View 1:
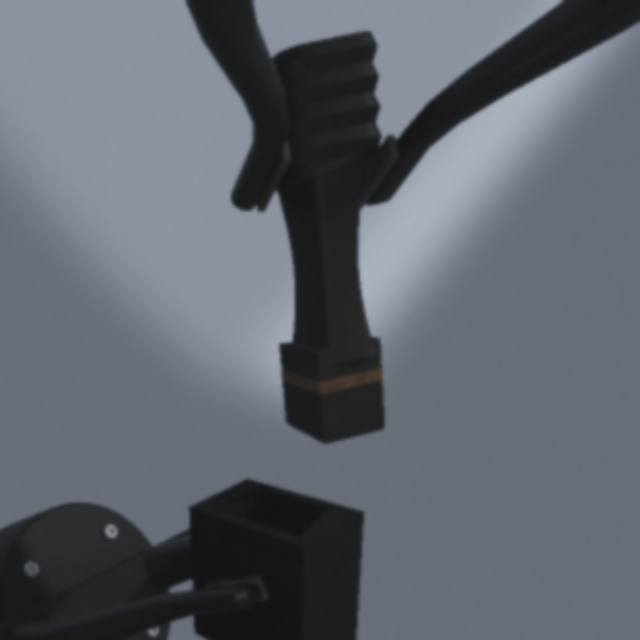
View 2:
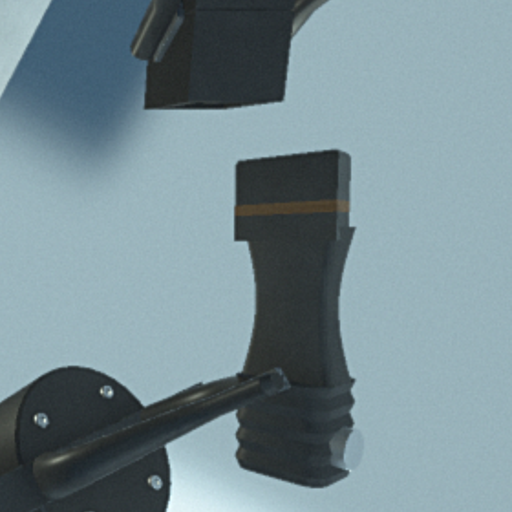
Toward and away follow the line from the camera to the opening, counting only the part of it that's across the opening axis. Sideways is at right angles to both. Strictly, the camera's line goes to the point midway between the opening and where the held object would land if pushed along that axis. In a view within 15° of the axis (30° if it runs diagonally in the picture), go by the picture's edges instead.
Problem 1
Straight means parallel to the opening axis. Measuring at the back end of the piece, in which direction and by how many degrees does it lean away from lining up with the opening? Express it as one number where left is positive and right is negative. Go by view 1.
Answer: +5°
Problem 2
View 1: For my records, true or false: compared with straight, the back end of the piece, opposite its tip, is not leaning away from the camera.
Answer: False
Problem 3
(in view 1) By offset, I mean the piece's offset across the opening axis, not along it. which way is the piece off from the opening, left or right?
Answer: right
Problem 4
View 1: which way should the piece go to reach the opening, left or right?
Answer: left
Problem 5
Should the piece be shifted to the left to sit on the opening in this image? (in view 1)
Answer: Yes
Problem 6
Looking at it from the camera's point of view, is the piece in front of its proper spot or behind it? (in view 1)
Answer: behind
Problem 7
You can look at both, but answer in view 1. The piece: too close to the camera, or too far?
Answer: Too far
